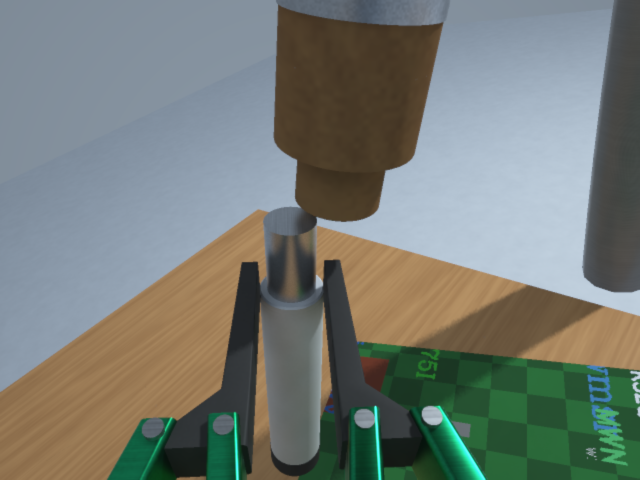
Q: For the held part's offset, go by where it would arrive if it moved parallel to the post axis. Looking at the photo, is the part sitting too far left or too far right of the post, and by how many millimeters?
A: Too far right, 14.0 mm
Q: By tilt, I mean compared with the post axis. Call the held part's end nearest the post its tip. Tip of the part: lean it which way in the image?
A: Right
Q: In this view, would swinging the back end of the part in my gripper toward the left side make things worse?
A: No
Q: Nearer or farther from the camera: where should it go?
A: nearer
